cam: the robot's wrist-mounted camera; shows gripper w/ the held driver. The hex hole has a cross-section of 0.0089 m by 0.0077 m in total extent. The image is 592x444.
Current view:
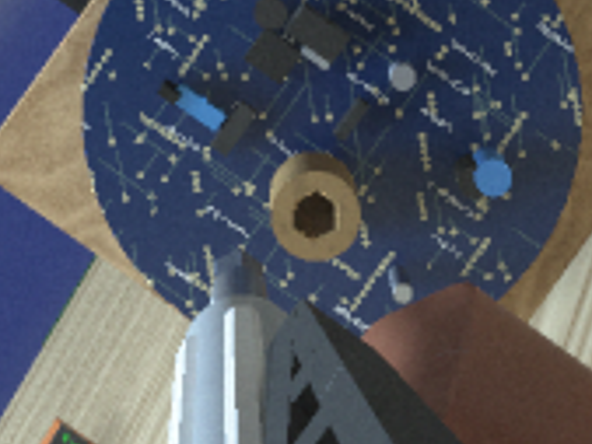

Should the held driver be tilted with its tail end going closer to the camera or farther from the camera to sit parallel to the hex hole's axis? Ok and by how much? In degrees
Farther, 8°
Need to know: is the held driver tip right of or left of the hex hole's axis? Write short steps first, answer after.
Tip at [238, 274], hex hole at [315, 216]
Gap along the axis ≈ 41.1 mm
Pushed straight in, it lands at [240, 174]
Its miss has a component of 72.9 px left
Scale that way ≈ 5.49 px/mm
Offset = 72.9 / 5.49 = 13.3 mm
=> Left
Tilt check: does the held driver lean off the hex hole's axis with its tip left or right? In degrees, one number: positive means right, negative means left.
-2
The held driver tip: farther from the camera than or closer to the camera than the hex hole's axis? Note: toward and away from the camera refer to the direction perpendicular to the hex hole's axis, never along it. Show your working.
Tip at [238, 274], hex hole at [315, 216]
Gap along the axis ≈ 41.1 mm
Pushed straight in, it lands at [240, 174]
Its miss has a component of 45.9 px closer to the camera
Scale that way ≈ 5.48 px/mm
Offset = 45.9 / 5.48 = 8.4 mm
=> Closer
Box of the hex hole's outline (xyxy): [294, 193, 337, 239]
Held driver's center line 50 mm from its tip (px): [245, 408]
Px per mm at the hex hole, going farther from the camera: 5.5
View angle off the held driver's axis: 16°
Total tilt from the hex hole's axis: 9°
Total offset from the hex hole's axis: 15.7 mm
